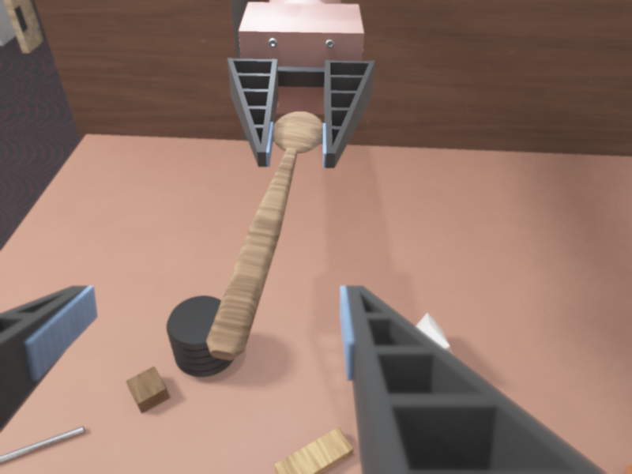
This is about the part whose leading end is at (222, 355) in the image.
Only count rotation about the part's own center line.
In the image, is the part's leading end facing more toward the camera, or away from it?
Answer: toward
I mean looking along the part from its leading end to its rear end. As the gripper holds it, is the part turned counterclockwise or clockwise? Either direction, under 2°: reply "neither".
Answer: clockwise
